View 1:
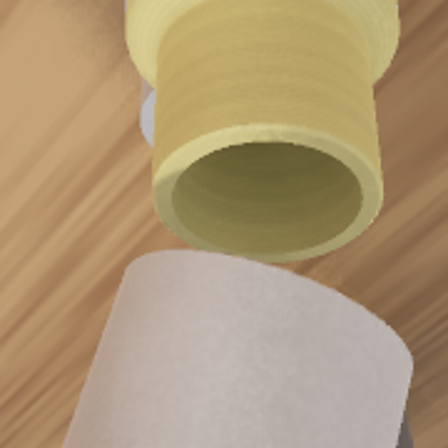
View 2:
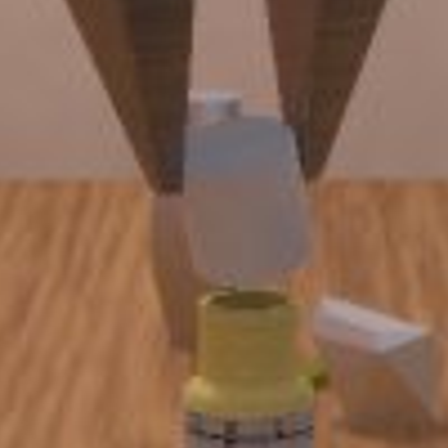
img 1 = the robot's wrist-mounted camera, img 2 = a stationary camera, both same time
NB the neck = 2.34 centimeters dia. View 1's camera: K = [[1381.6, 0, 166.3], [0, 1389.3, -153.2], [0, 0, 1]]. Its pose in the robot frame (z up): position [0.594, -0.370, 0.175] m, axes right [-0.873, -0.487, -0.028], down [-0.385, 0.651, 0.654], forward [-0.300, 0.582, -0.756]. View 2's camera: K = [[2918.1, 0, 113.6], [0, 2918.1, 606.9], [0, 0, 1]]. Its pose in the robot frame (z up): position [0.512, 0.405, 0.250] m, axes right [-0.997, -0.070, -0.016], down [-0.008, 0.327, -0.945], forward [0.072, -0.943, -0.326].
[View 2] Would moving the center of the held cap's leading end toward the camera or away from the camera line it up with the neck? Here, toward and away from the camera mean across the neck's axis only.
Away
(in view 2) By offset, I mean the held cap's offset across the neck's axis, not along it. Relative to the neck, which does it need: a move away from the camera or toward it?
away
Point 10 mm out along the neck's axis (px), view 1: (269, 289)
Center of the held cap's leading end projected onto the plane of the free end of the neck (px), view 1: (262, 219)
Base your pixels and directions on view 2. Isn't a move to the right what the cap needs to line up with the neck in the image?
No
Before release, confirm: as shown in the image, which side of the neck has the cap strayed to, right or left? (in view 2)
Right
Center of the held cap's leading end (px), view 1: (265, 321)
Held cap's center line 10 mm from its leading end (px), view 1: (235, 425)
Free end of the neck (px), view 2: (248, 300)
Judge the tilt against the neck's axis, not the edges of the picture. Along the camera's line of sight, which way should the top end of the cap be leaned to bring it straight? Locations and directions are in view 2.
Away from the camera
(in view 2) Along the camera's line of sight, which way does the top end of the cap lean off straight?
Toward the camera
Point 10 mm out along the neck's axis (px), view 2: (248, 258)
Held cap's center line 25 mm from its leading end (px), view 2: (235, 161)
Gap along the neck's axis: 11.4 mm
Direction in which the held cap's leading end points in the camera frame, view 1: [0.32, -0.75, 0.59]
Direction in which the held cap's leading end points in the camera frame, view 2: [0.20, 0.79, 0.58]
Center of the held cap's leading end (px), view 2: (254, 255)
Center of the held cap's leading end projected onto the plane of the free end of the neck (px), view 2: (254, 303)
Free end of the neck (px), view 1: (267, 200)
